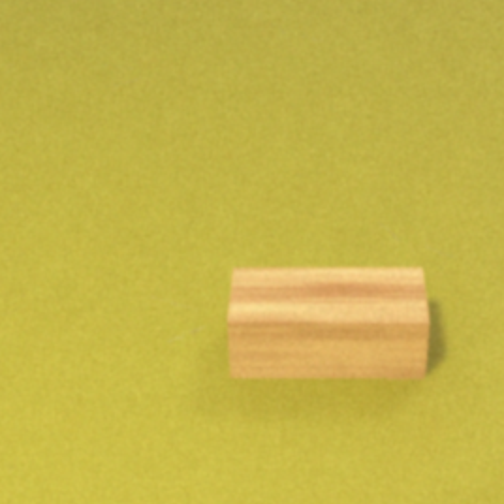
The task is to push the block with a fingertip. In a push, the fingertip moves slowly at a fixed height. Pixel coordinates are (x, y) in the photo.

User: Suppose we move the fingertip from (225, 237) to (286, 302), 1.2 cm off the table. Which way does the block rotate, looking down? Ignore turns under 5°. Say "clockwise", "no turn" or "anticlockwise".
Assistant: anticlockwise
